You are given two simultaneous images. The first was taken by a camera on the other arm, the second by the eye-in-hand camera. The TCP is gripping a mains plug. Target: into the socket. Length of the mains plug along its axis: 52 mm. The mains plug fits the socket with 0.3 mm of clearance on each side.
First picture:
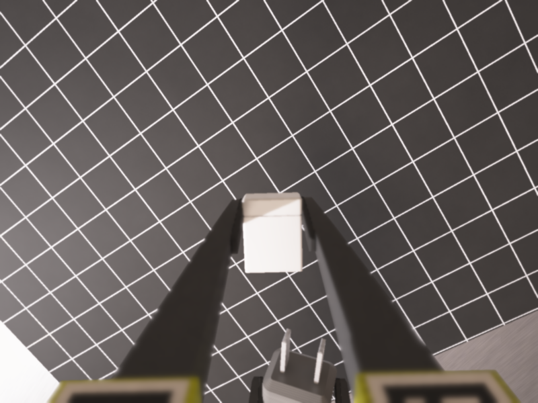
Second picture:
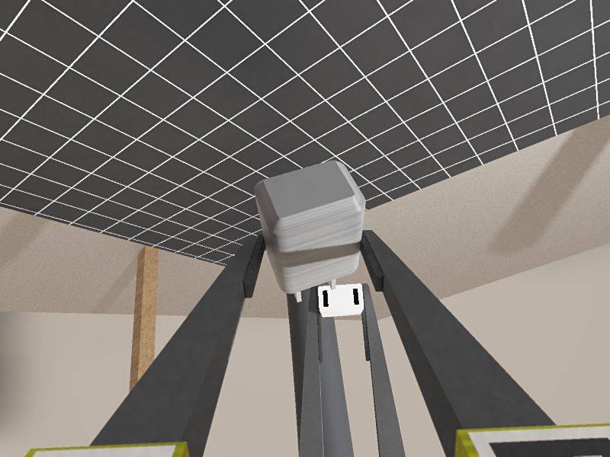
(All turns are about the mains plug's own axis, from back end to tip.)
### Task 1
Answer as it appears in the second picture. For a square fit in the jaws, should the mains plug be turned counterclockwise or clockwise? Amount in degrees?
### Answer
18° clockwise
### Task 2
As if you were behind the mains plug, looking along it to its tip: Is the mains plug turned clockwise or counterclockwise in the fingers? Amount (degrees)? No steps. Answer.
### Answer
18° counterclockwise
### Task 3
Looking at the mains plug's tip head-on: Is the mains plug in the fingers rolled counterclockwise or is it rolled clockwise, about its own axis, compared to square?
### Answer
clockwise
